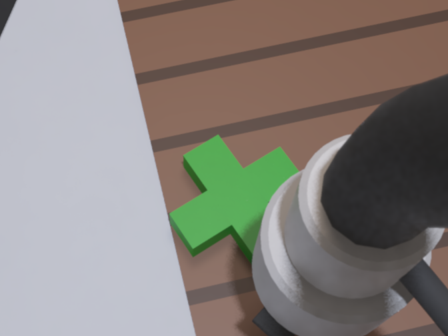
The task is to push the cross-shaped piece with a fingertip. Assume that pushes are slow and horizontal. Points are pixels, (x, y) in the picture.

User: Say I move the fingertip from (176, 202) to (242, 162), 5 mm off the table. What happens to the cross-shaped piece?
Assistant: It slides, and turns clockwise by about 40° (seen from above).
